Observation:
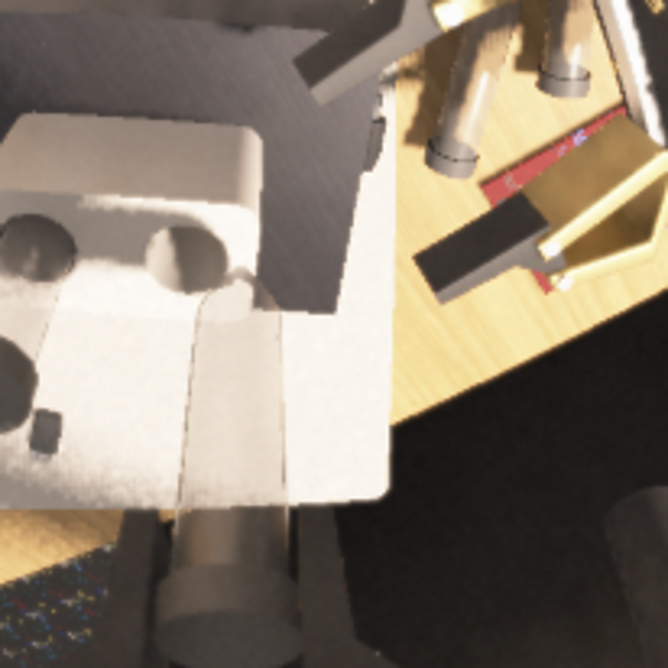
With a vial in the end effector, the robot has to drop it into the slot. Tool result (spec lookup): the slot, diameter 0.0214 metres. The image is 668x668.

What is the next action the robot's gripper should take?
Move the vial 13.5 mm left and 6.1 mm away from the camera. Then guide it straight in.
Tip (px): x=240, y=273
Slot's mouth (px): x=185, y=262
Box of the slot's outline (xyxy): [144, 227, 228, 296]
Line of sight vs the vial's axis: 37°
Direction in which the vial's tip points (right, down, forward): [-0.04, -0.60, 0.80]
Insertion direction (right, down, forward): [-0.04, -0.60, 0.80]
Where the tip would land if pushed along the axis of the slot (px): x=242, y=248
